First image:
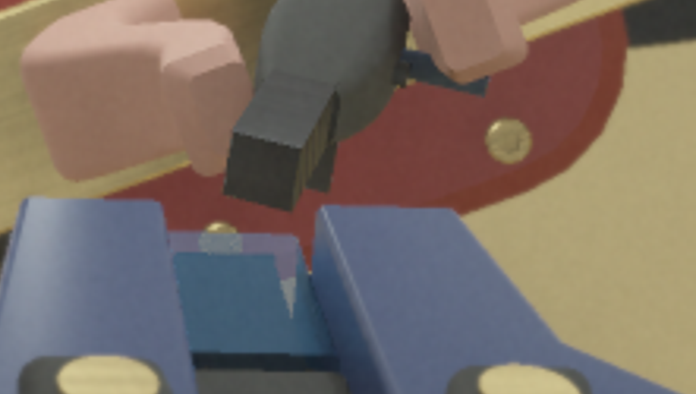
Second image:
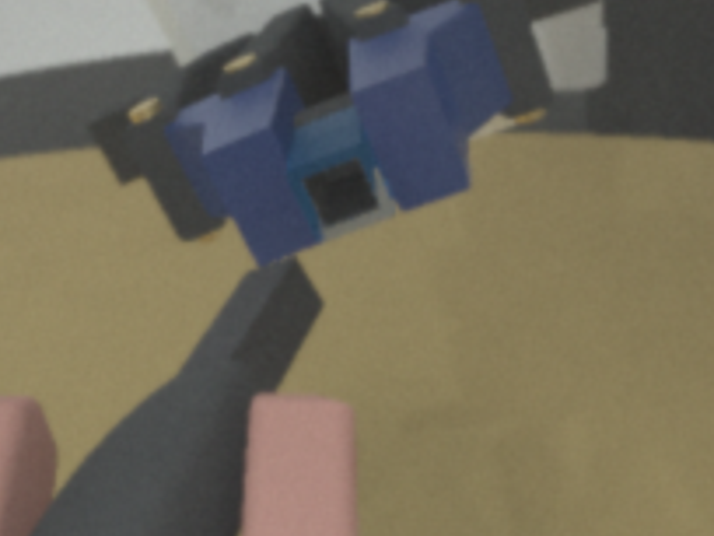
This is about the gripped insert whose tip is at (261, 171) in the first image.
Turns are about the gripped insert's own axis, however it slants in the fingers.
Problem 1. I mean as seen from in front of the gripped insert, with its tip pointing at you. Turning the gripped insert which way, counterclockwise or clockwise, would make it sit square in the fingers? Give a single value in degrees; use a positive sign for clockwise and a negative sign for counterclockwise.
-30
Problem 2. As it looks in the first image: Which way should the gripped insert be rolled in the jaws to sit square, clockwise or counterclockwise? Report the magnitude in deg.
30° counterclockwise
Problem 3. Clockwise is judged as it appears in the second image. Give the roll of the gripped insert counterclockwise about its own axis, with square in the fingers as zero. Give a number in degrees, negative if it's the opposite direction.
30
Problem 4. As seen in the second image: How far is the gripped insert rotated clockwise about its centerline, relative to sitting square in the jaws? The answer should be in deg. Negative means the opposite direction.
-30
